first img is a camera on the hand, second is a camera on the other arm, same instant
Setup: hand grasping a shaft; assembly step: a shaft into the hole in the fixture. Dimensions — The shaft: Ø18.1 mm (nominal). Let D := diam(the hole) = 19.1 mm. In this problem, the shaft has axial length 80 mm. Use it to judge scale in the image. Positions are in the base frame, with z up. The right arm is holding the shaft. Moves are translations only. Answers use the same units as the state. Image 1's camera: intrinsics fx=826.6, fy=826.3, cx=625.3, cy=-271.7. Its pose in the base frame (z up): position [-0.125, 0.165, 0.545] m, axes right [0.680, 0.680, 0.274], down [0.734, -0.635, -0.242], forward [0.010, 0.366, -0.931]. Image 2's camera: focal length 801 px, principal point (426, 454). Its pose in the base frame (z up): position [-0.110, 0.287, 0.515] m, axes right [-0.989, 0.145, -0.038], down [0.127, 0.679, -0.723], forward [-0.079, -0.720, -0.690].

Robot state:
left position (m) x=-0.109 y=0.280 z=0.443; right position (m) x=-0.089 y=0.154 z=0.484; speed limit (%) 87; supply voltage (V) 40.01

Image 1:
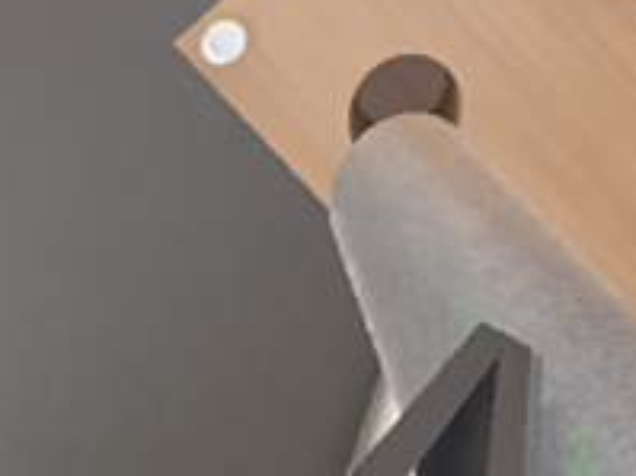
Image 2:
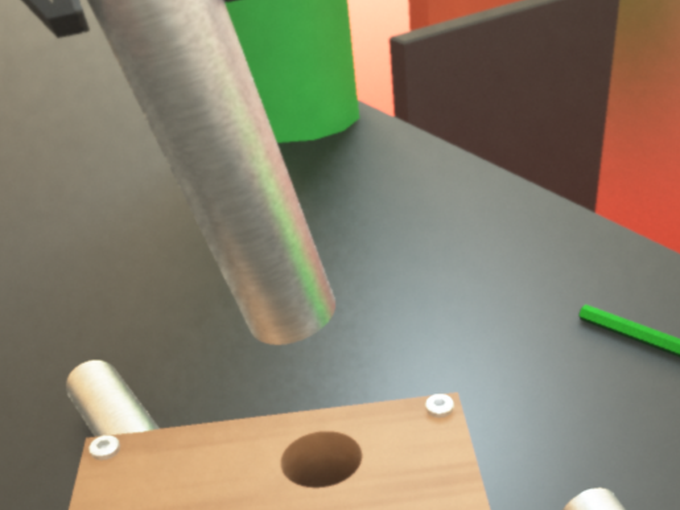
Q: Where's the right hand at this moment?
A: x=-0.089 y=0.154 z=0.484
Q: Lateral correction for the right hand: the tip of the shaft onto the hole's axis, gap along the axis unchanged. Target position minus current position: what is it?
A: x=-0.001 y=0.002 z=0.000
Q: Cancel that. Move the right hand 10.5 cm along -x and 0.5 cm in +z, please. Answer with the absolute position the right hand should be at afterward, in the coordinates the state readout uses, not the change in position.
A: x=-0.194 y=0.154 z=0.489
